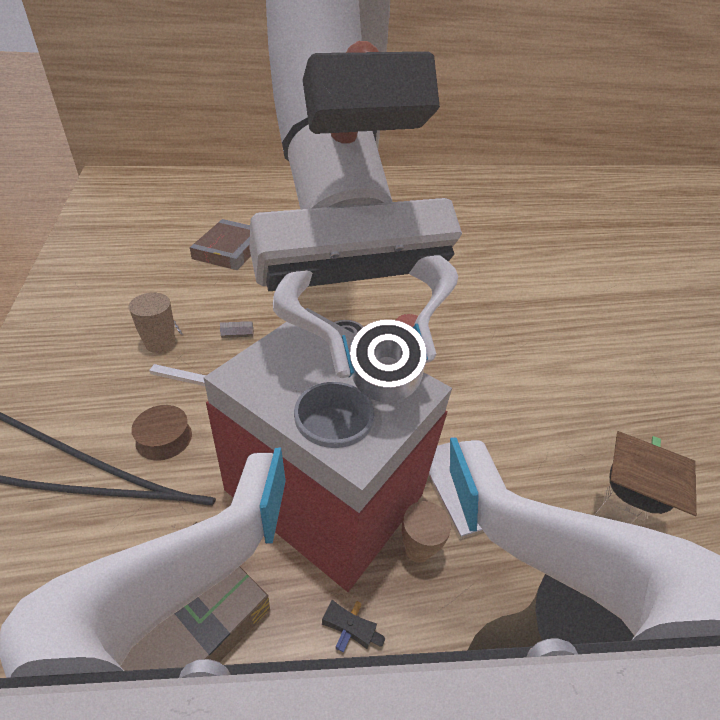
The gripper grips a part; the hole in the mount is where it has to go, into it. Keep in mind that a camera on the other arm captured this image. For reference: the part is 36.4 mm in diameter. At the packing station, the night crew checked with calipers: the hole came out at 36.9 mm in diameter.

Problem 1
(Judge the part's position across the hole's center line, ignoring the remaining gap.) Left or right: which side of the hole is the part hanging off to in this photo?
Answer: right
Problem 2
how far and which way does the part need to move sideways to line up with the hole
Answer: 24.1 mm left
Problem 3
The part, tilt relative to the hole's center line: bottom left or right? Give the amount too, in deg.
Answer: Right, 3 degrees
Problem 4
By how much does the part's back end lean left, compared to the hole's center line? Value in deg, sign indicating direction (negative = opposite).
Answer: 3
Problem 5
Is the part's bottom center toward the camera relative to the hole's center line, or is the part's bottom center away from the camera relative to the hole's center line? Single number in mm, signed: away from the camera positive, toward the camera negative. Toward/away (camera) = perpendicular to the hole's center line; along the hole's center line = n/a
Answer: 15.6
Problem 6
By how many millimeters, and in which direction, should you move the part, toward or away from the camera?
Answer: 15.6 mm toward the camera
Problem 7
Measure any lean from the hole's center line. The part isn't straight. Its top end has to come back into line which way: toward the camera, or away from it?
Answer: away
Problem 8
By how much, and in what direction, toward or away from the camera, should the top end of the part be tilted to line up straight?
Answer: 20° away from the camera
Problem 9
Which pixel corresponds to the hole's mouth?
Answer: (334, 410)
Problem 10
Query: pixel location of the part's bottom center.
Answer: (386, 368)
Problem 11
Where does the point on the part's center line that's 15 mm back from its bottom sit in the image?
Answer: (388, 355)
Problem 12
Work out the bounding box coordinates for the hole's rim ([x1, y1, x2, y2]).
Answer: [298, 383, 370, 439]
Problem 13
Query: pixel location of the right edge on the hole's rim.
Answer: (370, 414)
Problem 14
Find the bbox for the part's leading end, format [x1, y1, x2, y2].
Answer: [351, 337, 422, 402]
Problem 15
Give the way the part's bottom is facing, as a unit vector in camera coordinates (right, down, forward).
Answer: [0.01, 0.46, 0.89]
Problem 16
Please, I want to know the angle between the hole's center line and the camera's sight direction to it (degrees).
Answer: 41 degrees
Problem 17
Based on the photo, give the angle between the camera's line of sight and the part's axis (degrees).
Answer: 26 degrees
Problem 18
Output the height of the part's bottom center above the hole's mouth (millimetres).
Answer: 18.0 mm
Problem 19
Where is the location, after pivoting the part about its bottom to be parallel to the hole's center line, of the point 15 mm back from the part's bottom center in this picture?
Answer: (390, 347)
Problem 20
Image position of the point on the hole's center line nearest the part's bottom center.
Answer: (336, 385)
